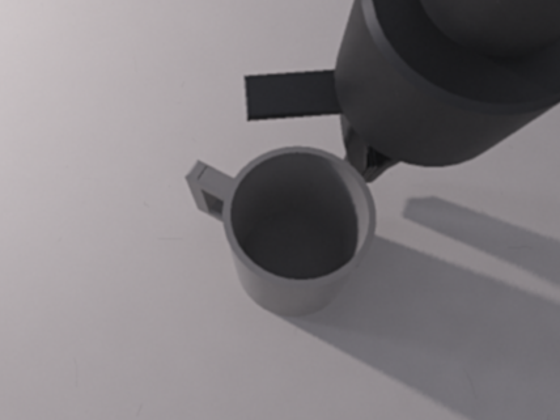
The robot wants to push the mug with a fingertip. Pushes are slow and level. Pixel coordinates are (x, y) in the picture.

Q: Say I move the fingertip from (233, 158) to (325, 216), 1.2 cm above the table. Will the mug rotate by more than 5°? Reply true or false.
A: true

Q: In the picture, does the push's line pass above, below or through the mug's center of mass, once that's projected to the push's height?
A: Above it

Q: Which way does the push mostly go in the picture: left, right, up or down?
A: right
